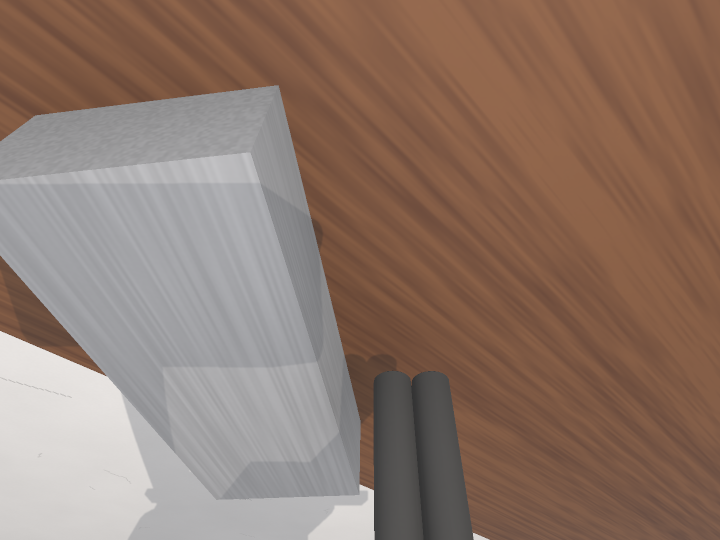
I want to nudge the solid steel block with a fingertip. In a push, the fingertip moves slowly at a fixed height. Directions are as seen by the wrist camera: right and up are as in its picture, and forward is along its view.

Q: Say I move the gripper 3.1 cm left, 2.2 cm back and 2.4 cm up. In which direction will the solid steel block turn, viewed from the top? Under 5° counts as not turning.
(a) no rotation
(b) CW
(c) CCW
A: c

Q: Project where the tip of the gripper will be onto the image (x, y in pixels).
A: [263, 301]

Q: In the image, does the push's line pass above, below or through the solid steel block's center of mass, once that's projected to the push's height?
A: Above it
